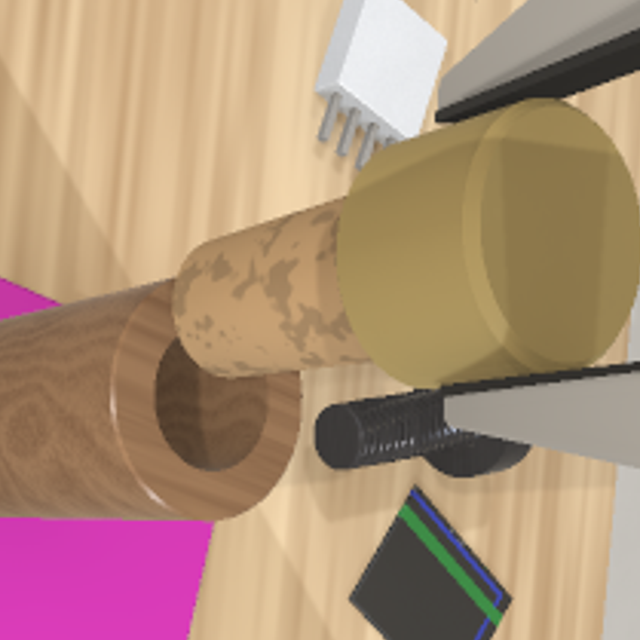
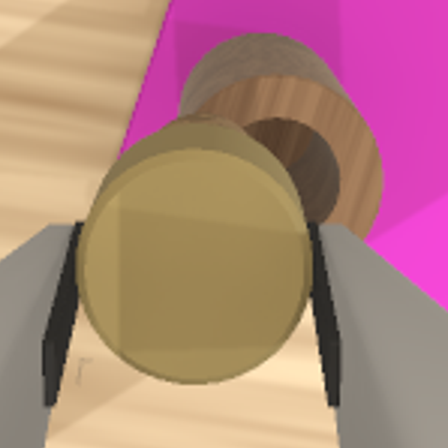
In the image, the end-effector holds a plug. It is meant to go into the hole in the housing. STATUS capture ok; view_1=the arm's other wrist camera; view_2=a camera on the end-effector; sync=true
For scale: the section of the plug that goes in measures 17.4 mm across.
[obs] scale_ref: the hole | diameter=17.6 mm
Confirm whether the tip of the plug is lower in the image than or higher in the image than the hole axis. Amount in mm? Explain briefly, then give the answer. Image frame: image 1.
Leading end at x=227, y=308, hole at x=212, y=397
Gap along the axis ≈ 1.2 mm
Pushed straight in, it lands at x=220, y=309
Its miss has a component of 85.8 px up in the image
Scale that way ≈ 8.44 px/mm
Offset = 85.8 / 8.44 = 10.2 mm
=> 10.2 mm higher

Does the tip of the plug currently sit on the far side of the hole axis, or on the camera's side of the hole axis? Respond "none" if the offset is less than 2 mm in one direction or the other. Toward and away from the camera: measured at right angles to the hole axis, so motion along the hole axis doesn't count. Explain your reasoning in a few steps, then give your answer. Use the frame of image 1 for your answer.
Image 1: leading end at x=227, y=308, hole at x=212, y=397
Image 2: leading end at x=201, y=172, hole at x=277, y=181
Let g be the gap along the axis, d the offset away from image 1's camera, and s the offset downward in image 1
s ≈ -10.2 mm
In image 1 it looks 2.6 mm out along the axis: 0.65 g + 0.76 d + 0.04 s = 2.6
In image 2 it looks -3.5 mm out along the axis: 0.23 g - 0.97 d + 0.1 s = -3.5
Solving: g = 1.3 mm, d = 2.9 mm
=> Far side
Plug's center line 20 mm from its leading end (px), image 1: x=355, y=280
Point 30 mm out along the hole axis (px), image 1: x=413, y=375
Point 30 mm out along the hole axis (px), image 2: x=291, y=241
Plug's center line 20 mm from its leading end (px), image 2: x=198, y=209
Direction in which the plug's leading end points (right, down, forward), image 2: [0.00, -0.02, 1.00]
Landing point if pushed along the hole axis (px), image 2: x=201, y=170
